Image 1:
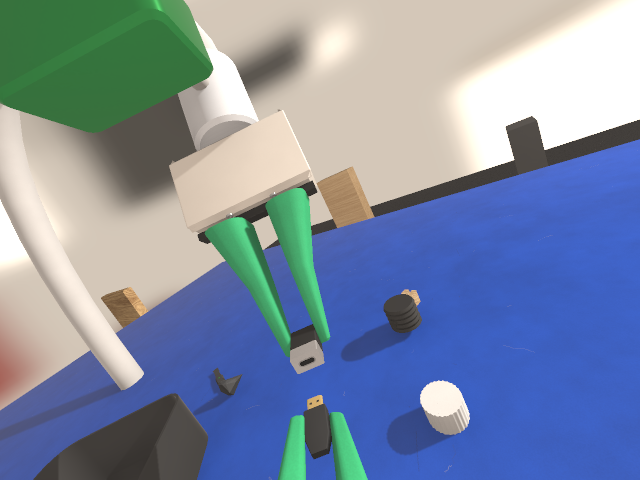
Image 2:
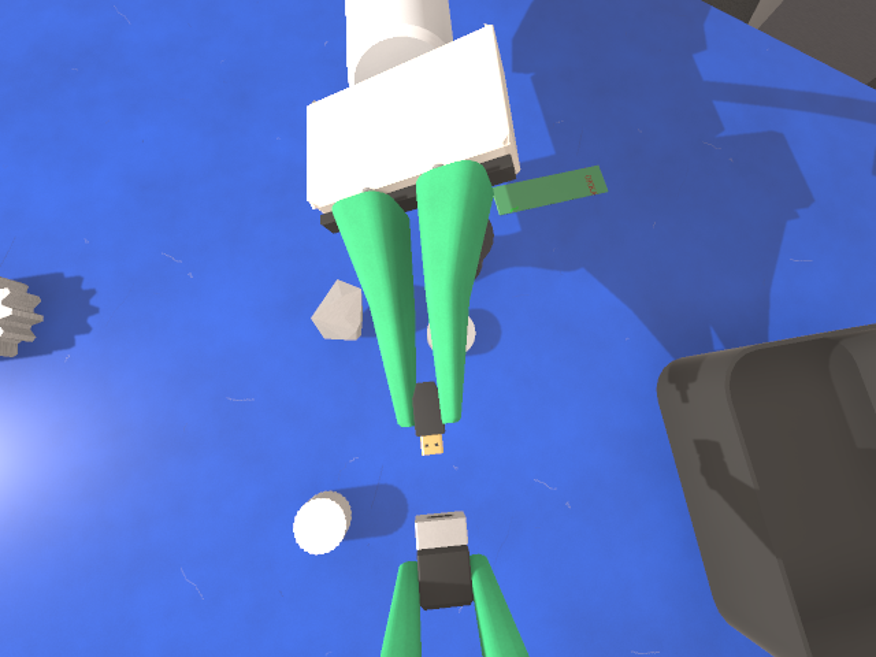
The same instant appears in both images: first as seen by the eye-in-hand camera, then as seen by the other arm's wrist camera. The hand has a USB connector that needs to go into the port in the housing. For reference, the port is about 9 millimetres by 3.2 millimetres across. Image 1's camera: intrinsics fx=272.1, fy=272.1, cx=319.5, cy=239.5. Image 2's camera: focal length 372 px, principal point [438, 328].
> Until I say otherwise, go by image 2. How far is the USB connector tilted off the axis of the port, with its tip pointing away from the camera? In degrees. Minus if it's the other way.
0

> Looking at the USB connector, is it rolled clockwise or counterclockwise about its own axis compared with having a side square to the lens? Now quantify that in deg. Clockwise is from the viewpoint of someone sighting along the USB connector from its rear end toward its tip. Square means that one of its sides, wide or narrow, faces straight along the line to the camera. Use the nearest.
Hard to tell from this view: probably between 17 degrees clockwise and 13 degrees counterclockwise. I'd look again from closer, or from another side.

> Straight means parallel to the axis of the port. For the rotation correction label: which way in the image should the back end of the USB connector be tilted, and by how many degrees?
Right, 2°

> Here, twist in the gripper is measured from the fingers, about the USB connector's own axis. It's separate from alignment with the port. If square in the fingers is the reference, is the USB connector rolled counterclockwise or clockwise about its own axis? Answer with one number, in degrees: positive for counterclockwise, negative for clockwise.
+19

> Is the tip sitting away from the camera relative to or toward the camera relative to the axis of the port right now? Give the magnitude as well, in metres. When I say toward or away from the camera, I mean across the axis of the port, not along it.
Away, 0.0055 m

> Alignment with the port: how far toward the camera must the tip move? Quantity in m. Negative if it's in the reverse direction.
+0.0055

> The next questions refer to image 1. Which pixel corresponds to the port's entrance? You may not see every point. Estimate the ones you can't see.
[307, 361]

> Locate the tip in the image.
[314, 398]

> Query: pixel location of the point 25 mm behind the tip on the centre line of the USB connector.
[319, 448]

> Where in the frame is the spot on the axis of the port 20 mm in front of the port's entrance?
[308, 390]

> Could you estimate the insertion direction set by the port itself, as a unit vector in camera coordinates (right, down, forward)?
[-0.08, -0.31, 0.95]

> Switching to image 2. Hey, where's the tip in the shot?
[432, 454]

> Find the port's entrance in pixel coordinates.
[439, 516]

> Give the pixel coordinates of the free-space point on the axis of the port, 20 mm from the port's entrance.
[435, 456]

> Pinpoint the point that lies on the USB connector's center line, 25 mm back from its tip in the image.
[426, 387]

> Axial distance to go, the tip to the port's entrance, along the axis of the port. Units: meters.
0.0204 m

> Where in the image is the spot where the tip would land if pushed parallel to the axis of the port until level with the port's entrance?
[437, 513]

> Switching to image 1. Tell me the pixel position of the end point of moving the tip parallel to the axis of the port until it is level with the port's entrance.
[312, 368]
